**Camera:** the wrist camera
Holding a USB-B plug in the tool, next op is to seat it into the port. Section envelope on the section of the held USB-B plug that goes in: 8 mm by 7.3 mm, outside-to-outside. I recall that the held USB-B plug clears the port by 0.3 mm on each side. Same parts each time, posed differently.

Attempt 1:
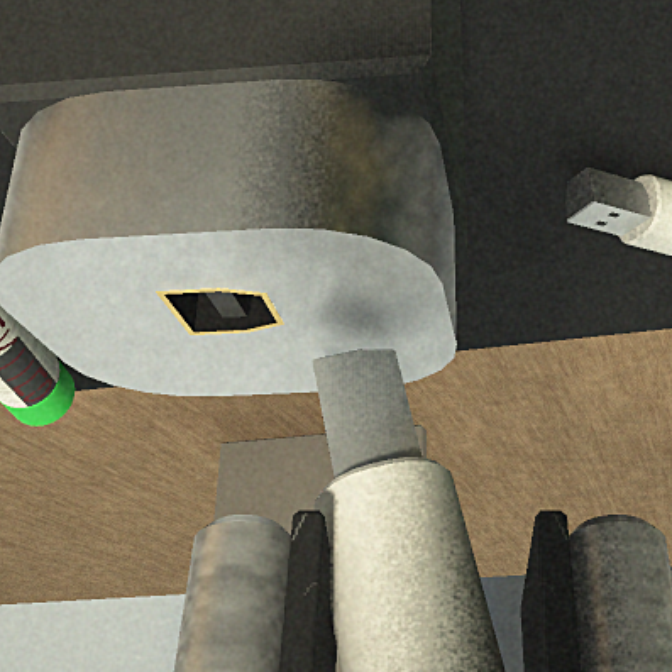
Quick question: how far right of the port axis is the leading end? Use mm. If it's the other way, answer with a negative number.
11.8

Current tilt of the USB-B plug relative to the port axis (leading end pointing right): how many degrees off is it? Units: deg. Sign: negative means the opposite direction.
-11

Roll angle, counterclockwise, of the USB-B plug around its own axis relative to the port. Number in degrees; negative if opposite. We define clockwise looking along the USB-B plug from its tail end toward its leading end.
-6

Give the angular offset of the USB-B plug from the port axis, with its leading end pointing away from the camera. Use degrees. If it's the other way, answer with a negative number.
14

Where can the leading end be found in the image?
(356, 373)

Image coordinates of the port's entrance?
(224, 311)

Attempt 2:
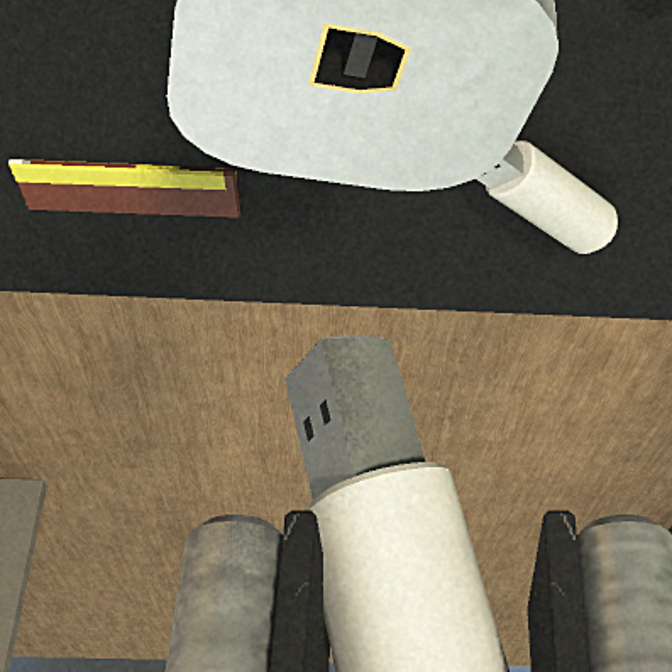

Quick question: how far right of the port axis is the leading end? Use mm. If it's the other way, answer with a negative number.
-0.5

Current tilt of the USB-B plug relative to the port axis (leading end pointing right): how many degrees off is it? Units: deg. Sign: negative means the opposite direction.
-16

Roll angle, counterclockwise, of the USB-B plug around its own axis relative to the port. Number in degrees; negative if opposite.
-13

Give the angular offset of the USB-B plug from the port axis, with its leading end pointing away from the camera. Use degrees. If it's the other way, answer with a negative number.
-4

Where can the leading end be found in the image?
(339, 354)

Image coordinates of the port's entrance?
(360, 62)
